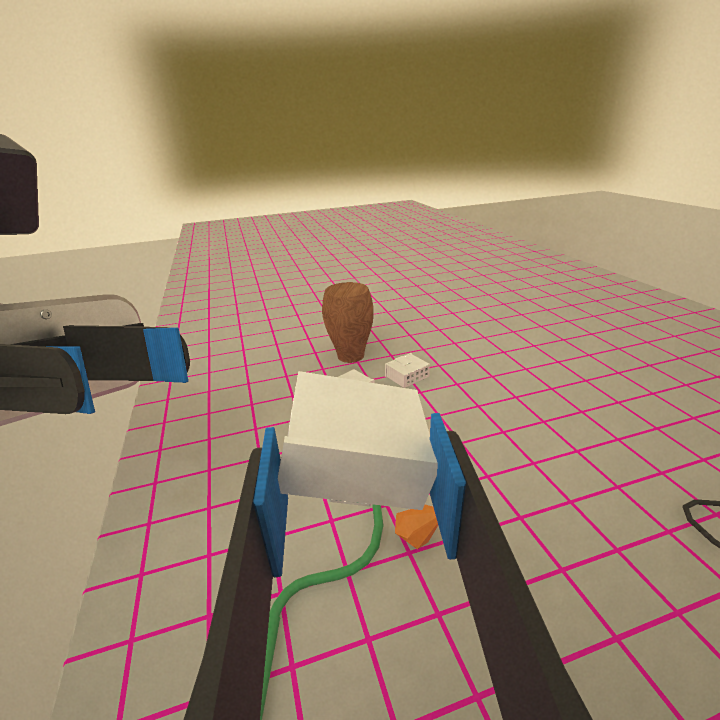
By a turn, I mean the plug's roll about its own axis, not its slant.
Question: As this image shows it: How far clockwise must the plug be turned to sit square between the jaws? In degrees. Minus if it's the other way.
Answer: -15.1
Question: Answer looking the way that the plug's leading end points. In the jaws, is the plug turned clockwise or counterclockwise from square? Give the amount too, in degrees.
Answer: 15.1° clockwise
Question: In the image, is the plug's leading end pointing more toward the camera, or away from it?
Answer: away
